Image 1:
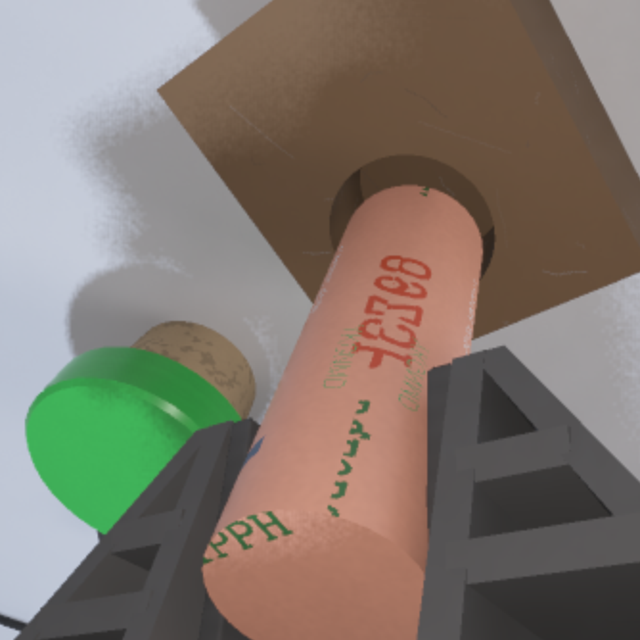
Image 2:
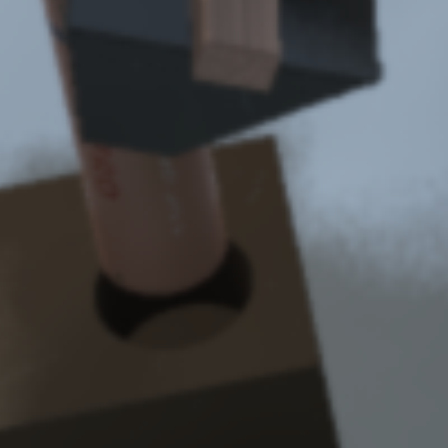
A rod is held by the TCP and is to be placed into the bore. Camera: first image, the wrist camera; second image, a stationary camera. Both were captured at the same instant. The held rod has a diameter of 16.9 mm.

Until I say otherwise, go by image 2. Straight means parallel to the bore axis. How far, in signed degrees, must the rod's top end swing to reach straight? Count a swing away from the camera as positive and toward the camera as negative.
-3.0°

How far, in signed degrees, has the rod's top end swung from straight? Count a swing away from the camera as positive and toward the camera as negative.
+3.0°

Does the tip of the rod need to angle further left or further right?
Further right

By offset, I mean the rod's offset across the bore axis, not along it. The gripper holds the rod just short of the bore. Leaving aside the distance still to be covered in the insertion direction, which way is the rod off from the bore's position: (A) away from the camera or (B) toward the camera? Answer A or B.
A
